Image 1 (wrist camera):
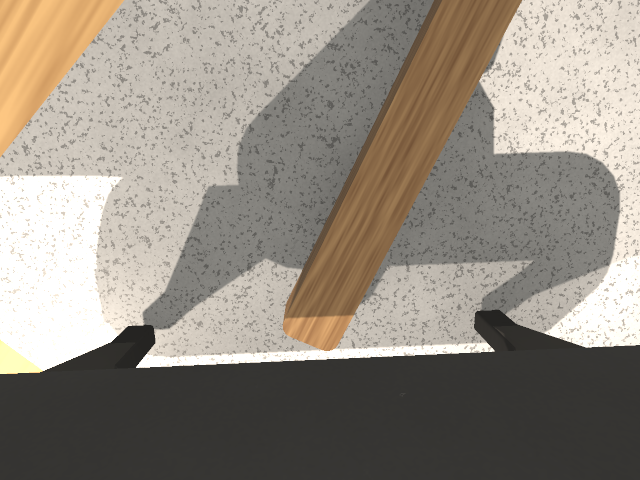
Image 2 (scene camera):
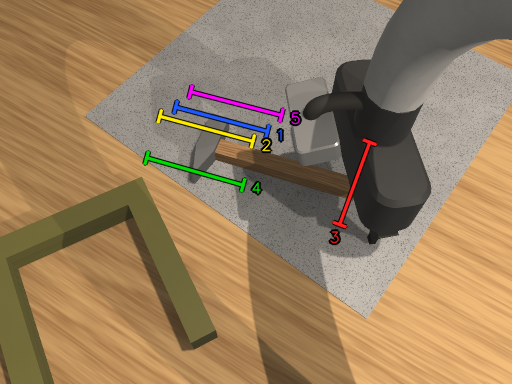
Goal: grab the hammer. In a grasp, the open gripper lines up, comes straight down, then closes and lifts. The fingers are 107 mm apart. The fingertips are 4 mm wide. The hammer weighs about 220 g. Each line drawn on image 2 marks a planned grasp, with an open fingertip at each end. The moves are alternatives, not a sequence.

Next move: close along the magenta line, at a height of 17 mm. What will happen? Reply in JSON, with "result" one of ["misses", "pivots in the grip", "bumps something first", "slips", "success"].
{"result": "misses"}

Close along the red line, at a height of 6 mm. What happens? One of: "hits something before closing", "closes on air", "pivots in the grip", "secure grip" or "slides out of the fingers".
pivots in the grip
